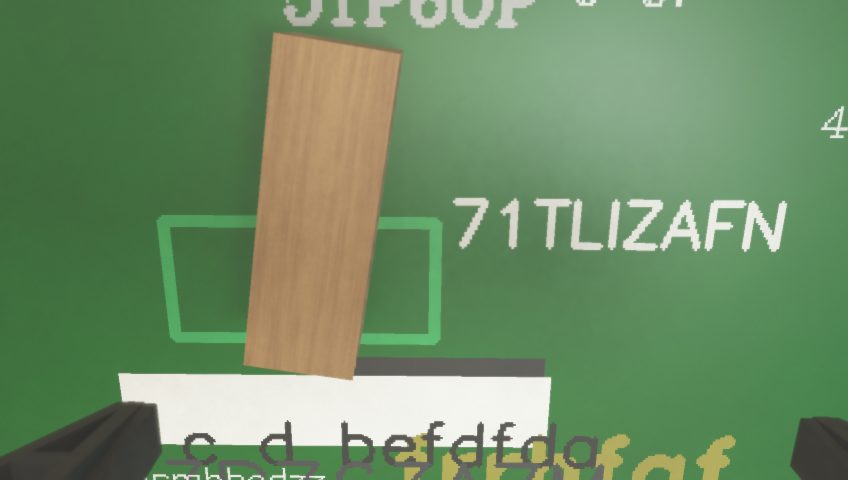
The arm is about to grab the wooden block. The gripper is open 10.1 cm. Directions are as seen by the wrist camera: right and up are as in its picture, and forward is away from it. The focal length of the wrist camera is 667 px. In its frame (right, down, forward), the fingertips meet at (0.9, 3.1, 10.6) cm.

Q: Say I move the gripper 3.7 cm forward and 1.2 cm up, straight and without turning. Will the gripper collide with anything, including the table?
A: No.

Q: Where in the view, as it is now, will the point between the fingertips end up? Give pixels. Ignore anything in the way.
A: (464, 330)

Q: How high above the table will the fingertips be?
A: 3.7 cm
